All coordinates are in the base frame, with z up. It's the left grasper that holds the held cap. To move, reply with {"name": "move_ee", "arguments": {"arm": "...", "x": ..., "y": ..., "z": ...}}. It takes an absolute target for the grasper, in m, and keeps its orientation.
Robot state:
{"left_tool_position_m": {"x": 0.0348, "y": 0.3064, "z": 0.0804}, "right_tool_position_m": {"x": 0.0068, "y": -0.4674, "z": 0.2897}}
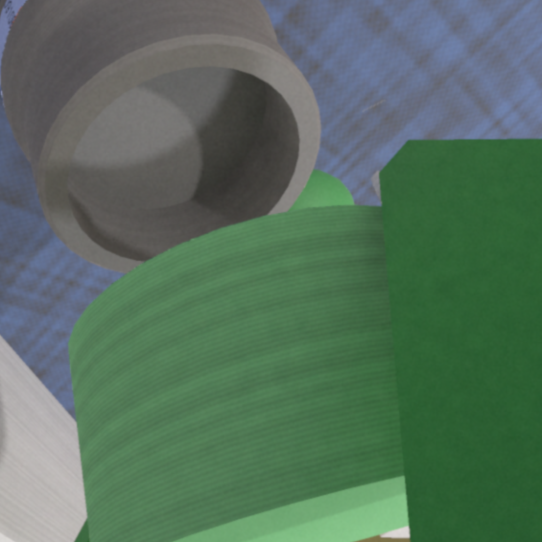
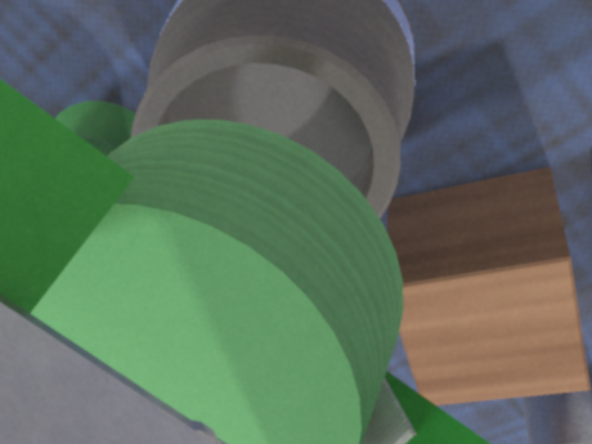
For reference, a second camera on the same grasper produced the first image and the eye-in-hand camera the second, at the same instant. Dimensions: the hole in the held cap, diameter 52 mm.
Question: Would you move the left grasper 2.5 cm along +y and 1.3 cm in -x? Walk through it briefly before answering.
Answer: Now at {"x": 0.0348, "y": 0.3064, "z": 0.0804}
Move by {"x": -0.0130, "y": 0.0250, "z": 0.0000}
x: 0.0348 - 0.0130 = 0.0218
y: 0.3064 + 0.0250 = 0.3314
z: 0.0804 + 0.0000 = 0.0804
=> {"name": "move_ee", "arguments": {"arm": "left", "x": 0.0218, "y": 0.3314, "z": 0.0804}}
